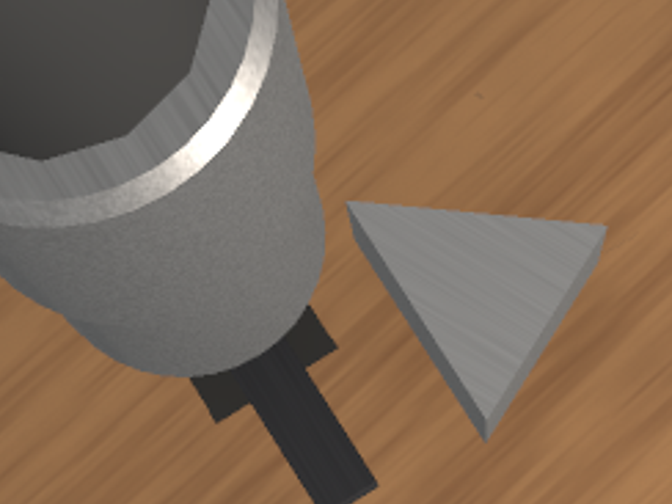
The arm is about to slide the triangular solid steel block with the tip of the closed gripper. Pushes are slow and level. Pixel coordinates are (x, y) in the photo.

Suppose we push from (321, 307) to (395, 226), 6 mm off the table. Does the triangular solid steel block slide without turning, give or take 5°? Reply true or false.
false
